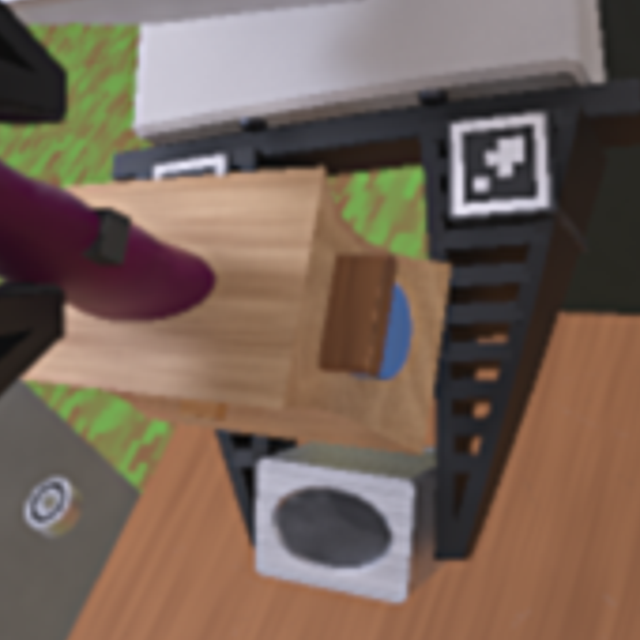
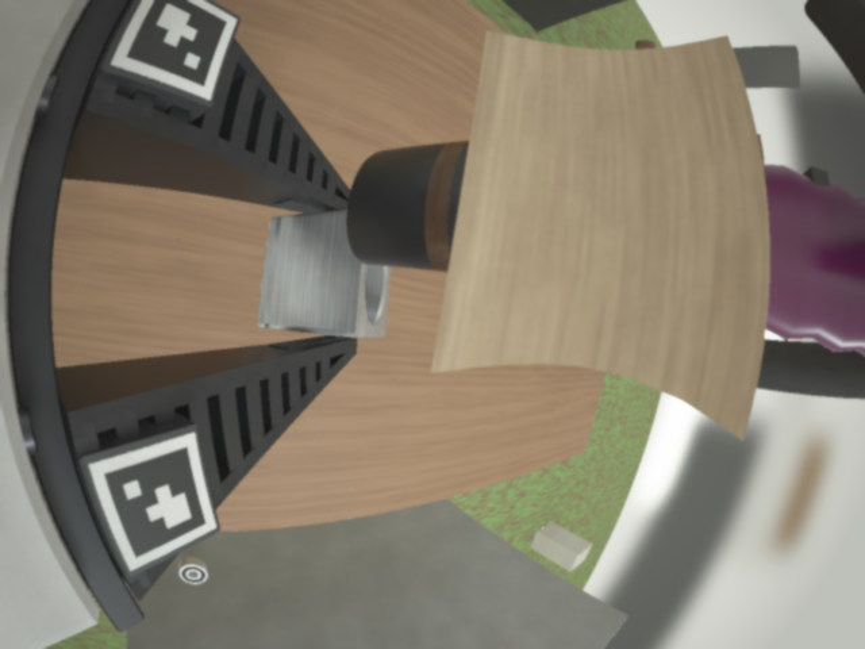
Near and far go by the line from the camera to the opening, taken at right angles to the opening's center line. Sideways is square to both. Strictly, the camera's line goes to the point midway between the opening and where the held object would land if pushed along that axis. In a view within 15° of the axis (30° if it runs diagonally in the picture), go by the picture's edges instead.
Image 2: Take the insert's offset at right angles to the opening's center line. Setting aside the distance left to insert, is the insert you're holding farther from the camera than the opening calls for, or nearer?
Nearer
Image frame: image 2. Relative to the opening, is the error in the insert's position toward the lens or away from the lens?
Toward the lens
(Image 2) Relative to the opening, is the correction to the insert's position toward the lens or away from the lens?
Away from the lens
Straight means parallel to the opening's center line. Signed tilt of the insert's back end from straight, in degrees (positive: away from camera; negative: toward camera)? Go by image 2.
-19°
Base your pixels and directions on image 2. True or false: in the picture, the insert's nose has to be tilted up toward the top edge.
False
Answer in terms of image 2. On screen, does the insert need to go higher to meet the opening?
No
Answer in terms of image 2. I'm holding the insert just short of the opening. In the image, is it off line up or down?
up
